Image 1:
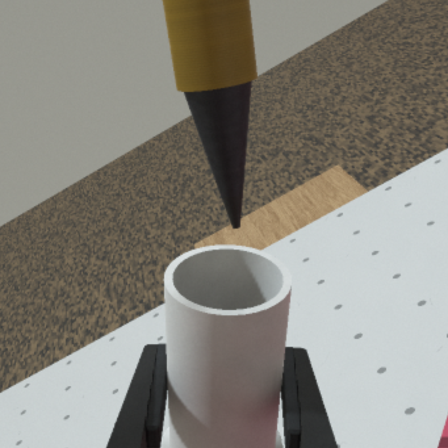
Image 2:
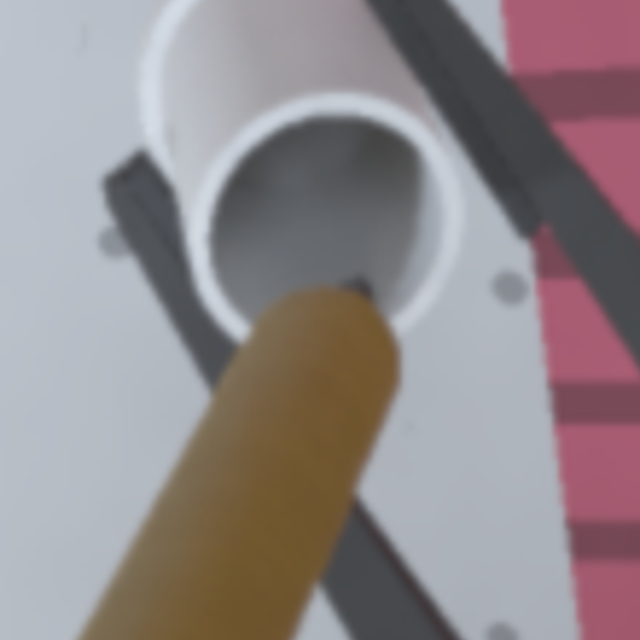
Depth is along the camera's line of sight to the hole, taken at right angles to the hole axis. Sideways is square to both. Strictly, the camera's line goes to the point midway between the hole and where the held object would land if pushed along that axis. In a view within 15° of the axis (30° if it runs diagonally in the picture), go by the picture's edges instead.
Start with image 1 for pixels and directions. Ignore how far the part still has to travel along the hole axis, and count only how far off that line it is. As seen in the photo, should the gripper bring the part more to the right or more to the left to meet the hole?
It should bring it more to the left.
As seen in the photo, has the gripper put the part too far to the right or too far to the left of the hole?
It has put it too far to the right.
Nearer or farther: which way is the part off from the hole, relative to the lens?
Nearer
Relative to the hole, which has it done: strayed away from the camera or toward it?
toward
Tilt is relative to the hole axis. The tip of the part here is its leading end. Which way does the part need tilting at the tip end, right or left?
Left
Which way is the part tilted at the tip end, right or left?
Right
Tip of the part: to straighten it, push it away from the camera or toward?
Away
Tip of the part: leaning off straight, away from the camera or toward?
Toward
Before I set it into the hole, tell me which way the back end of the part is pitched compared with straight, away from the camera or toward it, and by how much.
Away from the camera by 11°
